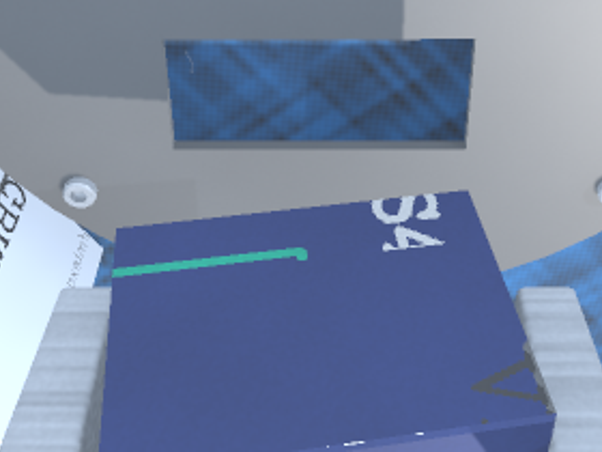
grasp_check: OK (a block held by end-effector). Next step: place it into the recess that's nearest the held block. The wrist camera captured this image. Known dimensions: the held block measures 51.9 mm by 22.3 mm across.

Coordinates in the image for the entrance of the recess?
[319, 96]
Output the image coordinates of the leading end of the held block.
[297, 260]
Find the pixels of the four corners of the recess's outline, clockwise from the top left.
[161, 39], [475, 39], [465, 149], [172, 149]
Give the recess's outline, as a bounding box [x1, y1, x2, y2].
[161, 39, 475, 149]
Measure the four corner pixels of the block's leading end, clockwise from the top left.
[120, 227], [463, 190], [454, 288], [135, 328]
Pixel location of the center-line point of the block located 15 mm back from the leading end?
[310, 344]
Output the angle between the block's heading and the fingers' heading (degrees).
9
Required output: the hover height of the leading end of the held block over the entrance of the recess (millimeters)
30.3
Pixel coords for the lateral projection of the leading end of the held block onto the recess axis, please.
[317, 223]
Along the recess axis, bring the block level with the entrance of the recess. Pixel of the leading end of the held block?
[302, 129]
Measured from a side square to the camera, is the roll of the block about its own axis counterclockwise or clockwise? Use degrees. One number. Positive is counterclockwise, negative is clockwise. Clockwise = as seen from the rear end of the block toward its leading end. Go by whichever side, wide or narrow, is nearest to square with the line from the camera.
-5
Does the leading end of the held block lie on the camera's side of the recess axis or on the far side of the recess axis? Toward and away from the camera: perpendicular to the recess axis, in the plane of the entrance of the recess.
Far side
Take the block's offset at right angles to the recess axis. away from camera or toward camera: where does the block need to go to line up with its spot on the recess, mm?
toward camera, 7.7 mm
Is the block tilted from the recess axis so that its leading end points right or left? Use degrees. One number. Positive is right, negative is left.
-8
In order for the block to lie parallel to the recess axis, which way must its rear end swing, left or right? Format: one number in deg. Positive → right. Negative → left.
-8
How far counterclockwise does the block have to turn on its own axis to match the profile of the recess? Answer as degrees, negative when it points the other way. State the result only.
0
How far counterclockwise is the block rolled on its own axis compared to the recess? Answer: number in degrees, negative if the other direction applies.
0
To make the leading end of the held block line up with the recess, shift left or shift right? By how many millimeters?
2.8 mm right
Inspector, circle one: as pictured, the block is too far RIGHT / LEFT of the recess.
Left
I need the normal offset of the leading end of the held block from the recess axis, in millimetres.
8.2
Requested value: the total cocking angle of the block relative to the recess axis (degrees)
8
